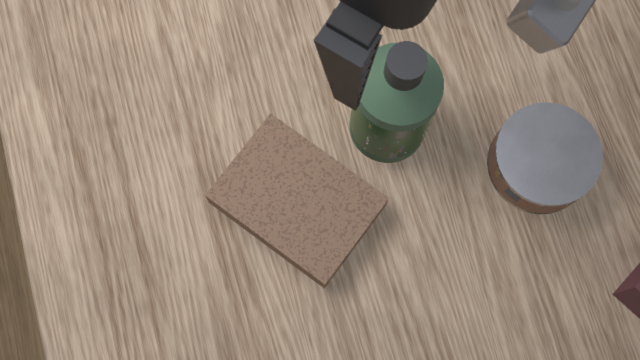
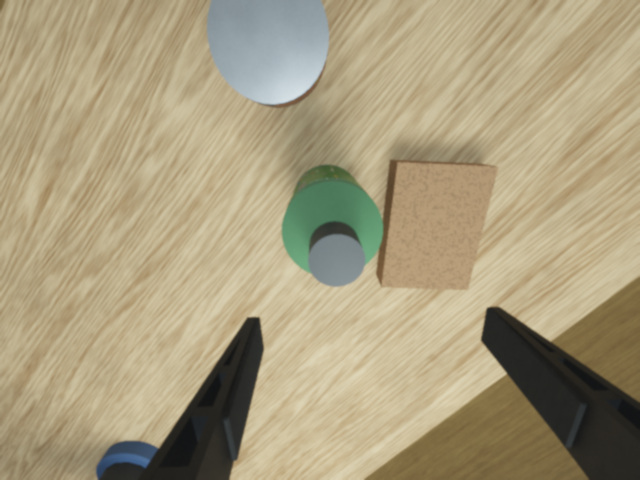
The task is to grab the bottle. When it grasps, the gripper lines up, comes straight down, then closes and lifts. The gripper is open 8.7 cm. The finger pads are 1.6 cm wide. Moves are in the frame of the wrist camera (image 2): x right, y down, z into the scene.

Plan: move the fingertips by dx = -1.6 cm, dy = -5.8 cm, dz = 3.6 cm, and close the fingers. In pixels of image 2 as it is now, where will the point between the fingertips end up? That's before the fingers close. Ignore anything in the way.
(328, 195)

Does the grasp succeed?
No.
